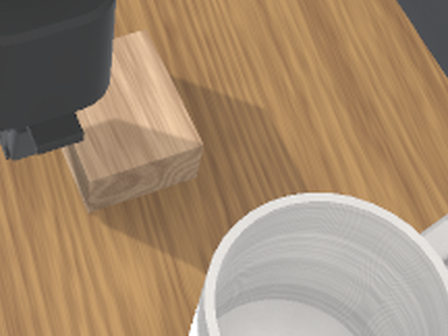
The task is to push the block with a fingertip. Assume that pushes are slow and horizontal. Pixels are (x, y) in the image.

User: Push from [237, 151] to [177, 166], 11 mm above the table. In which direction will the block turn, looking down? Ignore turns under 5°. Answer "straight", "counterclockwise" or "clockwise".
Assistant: clockwise
